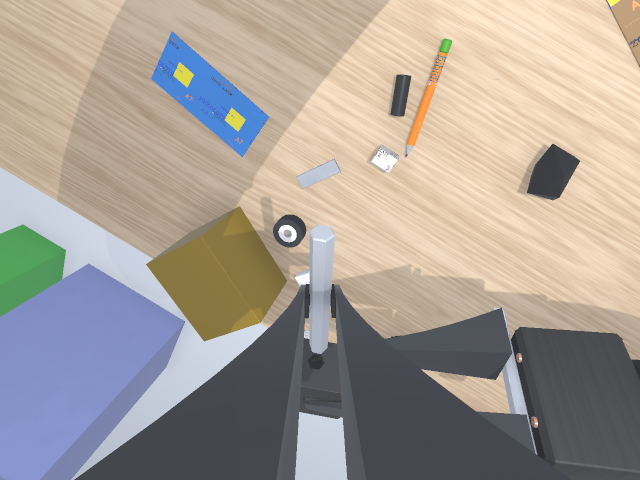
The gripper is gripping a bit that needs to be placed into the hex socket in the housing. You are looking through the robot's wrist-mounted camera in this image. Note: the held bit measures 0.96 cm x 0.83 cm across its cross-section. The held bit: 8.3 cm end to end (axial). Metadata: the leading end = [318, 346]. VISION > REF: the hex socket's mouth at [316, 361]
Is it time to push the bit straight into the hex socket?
No. Roll the bit 4 degrees anticlockwise, as seen from its back end. Move the bit 1.4 mm to the left and 1.5 mm away from the viewer. Then slide it straight in.
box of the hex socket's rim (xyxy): [308, 354, 324, 369]
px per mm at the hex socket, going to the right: 1.8
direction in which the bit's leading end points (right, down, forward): [-0.02, 0.70, 0.71]
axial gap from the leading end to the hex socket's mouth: 21.7 mm
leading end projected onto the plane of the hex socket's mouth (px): [318, 364]
